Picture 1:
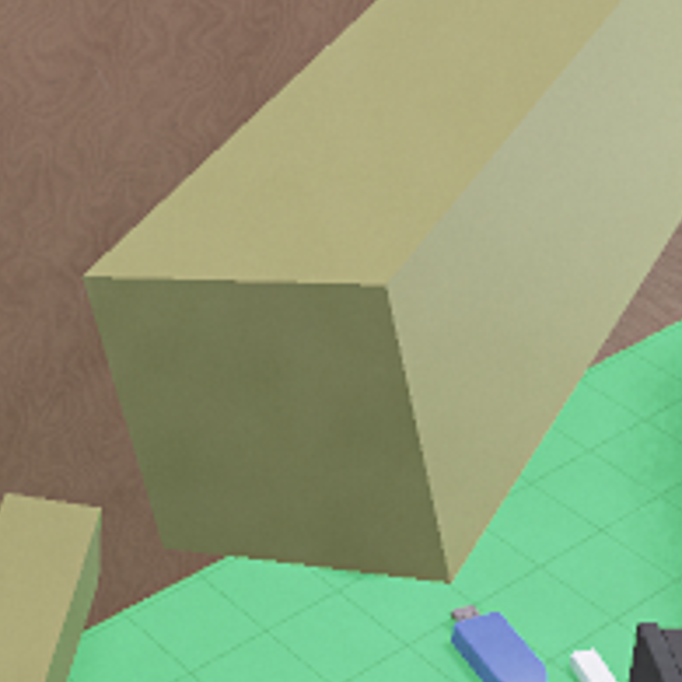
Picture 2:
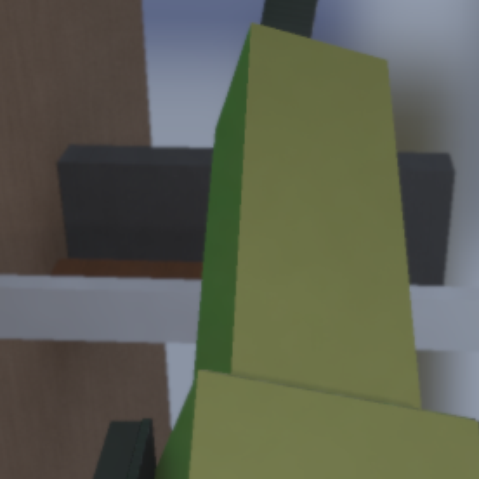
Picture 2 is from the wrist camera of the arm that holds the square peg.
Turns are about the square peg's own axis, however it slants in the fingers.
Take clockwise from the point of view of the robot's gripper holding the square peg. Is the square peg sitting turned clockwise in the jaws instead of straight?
Yes

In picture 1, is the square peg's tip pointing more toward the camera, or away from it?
Toward
